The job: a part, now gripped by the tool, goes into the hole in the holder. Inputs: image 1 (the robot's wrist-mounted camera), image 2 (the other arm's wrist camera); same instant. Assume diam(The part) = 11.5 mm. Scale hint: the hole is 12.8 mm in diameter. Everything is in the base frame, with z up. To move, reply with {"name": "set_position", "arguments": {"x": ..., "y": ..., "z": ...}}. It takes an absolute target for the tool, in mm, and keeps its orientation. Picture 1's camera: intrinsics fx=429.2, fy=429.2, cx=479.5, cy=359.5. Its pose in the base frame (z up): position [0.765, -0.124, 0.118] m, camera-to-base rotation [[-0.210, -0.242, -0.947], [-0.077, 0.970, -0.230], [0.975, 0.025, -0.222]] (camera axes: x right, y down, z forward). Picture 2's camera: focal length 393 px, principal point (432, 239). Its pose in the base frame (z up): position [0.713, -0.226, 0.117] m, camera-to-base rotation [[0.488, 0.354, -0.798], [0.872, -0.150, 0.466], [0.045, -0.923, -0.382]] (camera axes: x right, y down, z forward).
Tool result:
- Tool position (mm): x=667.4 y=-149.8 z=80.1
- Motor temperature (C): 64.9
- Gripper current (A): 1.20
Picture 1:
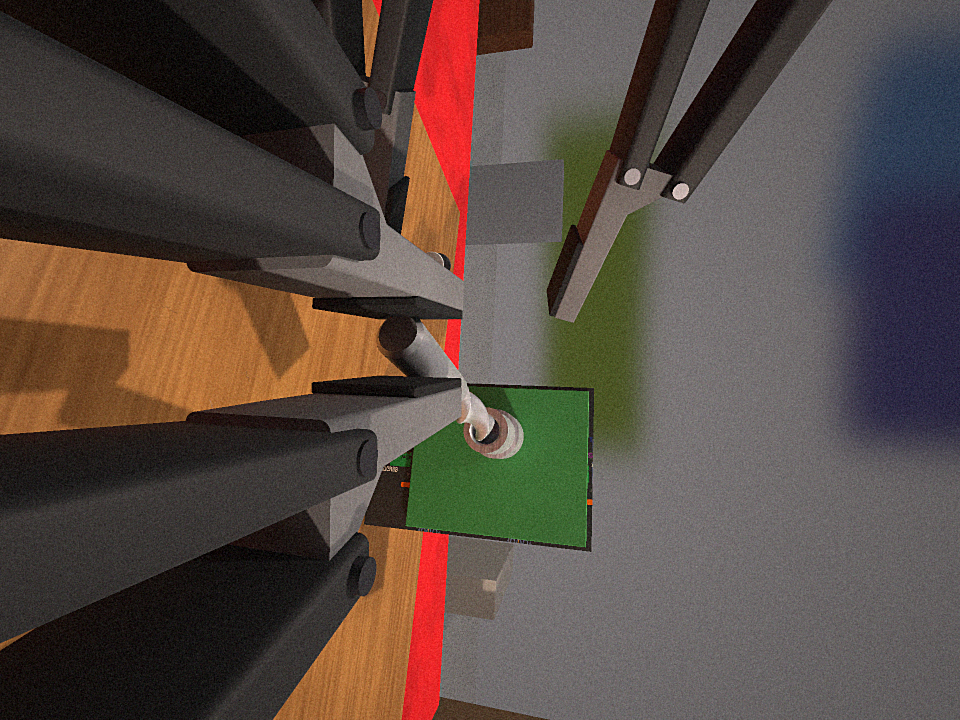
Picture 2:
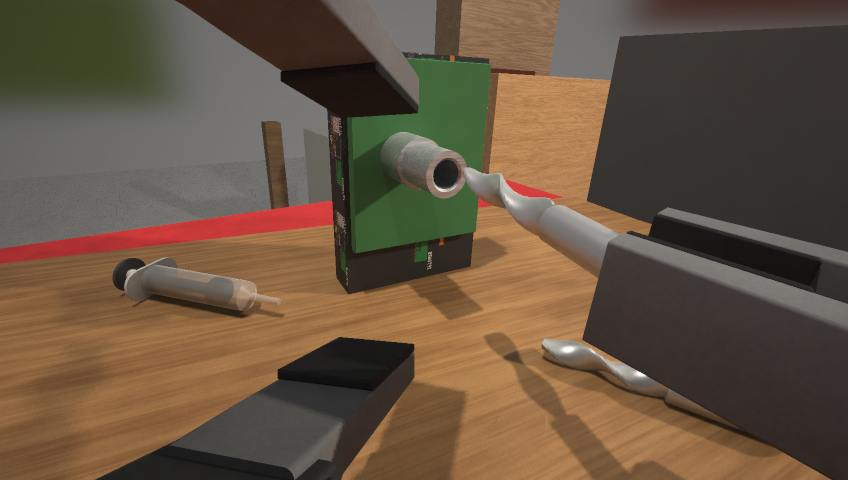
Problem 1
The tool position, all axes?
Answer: x=667.4 y=-149.8 z=80.1
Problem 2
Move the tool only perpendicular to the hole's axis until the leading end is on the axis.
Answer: {"name": "set_position", "arguments": {"x": 667.4, "y": -150.5, "z": 76.6}}
